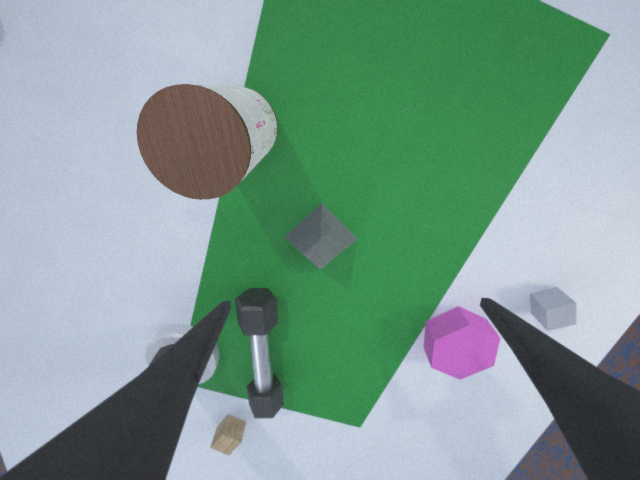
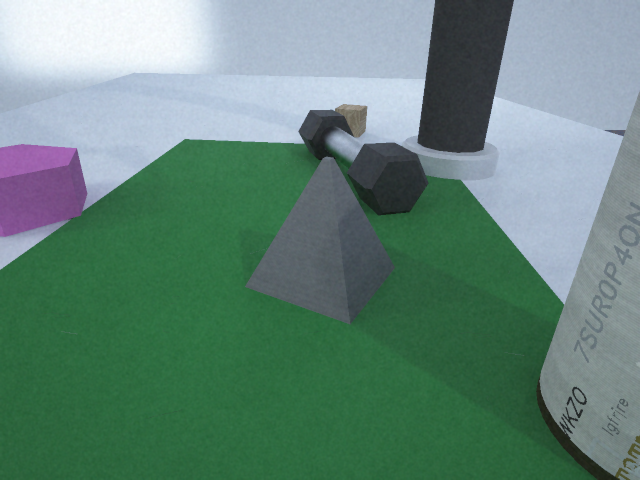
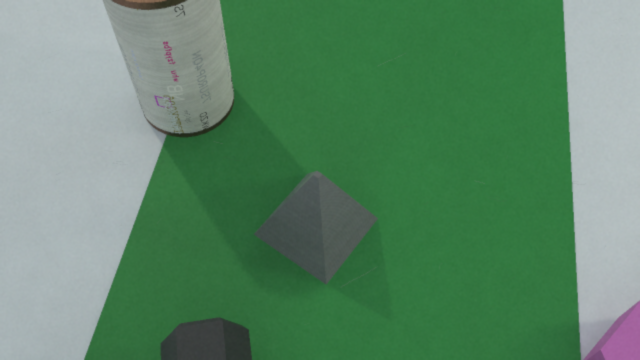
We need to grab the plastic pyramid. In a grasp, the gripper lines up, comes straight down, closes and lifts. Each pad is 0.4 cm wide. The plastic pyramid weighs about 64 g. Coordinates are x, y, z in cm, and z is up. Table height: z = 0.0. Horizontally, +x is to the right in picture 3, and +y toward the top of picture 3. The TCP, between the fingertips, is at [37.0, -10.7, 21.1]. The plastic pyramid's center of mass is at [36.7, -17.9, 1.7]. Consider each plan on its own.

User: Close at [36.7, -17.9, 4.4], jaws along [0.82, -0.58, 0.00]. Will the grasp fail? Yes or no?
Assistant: No

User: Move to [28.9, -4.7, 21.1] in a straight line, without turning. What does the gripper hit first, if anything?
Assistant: Nothing

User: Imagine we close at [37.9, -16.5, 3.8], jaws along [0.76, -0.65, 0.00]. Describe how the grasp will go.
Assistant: The fingers miss it, and close on air.
